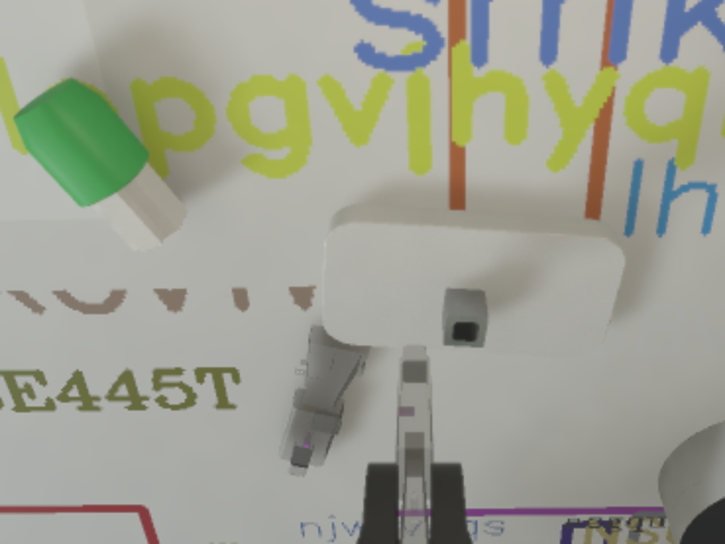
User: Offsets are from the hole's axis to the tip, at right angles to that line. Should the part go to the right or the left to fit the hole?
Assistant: It should go to the right.
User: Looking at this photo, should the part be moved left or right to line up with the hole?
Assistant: It should be moved right.
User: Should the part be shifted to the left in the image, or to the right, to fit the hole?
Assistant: It should be shifted to the right.
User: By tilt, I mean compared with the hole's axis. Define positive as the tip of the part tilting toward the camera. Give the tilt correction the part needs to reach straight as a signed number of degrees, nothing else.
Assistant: 3
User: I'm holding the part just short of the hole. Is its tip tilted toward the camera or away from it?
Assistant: Away from the camera.
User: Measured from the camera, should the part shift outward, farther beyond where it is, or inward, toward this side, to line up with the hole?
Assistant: Outward
